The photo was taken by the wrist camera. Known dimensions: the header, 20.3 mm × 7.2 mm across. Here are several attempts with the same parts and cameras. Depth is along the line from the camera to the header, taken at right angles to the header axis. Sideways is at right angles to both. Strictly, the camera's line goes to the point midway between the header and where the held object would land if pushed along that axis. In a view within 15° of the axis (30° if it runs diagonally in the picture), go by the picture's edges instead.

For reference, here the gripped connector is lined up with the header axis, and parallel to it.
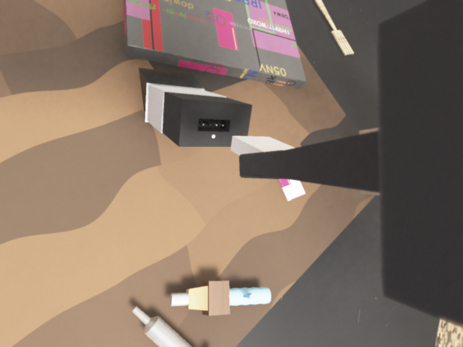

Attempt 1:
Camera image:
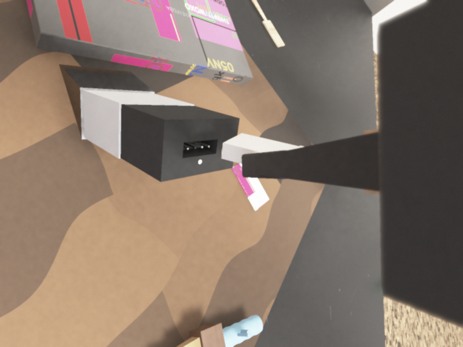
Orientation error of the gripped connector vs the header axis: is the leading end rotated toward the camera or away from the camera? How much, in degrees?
toward, 19°

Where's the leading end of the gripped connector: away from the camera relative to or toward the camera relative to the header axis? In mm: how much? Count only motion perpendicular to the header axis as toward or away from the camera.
away, 2.6 mm

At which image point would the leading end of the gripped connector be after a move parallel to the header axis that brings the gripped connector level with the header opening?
(209, 137)

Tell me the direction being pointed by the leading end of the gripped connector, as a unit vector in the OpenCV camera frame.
[-0.91, -0.26, 0.33]

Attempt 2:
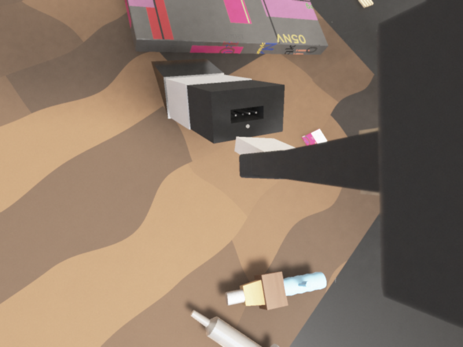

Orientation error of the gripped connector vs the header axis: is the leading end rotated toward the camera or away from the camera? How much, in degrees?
away, 5°

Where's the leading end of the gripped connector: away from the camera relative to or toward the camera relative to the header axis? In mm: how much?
toward, 3.7 mm

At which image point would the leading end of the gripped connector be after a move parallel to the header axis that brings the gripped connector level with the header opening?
(233, 134)

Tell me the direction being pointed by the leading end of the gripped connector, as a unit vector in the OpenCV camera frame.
[-0.38, -0.32, 0.87]

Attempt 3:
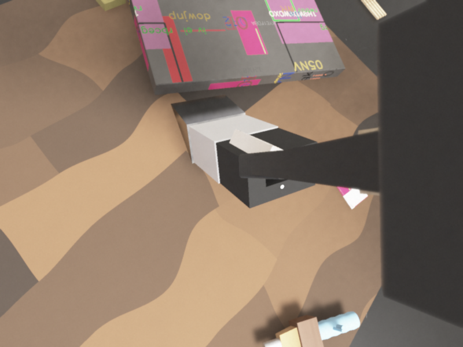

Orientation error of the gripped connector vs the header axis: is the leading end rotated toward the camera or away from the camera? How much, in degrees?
toward, 1°

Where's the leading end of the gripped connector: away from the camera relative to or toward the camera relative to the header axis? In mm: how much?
toward, 29.3 mm

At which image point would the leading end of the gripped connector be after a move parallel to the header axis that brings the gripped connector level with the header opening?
(248, 142)

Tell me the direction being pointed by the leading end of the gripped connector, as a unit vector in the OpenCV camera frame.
[-0.48, -0.35, 0.80]

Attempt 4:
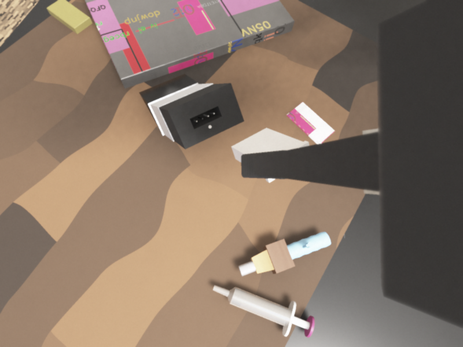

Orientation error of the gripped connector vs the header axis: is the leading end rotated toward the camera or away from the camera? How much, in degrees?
toward, 7°

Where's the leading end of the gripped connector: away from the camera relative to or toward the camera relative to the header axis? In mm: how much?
away, 5.5 mm

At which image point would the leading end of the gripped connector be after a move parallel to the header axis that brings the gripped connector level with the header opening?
(211, 128)

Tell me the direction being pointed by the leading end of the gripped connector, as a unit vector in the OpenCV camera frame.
[-0.46, -0.34, 0.82]

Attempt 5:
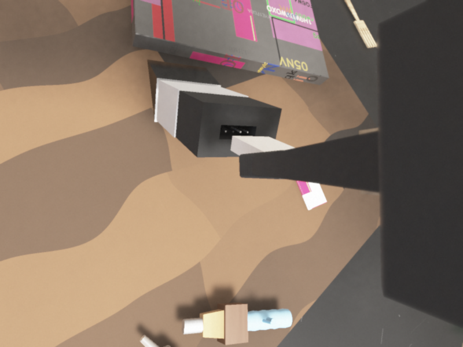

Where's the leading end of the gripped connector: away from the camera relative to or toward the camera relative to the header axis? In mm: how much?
away, 0.9 mm

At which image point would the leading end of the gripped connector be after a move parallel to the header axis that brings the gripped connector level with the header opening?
(238, 136)

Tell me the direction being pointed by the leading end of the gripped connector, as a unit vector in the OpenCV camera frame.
[-0.46, -0.34, 0.82]

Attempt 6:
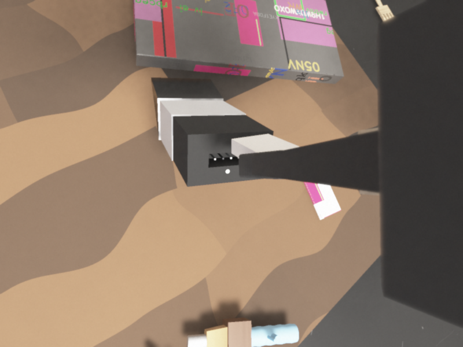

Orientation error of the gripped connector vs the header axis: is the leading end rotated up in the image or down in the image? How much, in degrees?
down, 3°

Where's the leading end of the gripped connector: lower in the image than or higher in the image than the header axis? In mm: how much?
higher, 9.9 mm

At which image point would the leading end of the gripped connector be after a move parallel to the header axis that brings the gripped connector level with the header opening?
(243, 138)

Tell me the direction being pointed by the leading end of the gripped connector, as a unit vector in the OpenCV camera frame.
[-0.46, -0.34, 0.82]
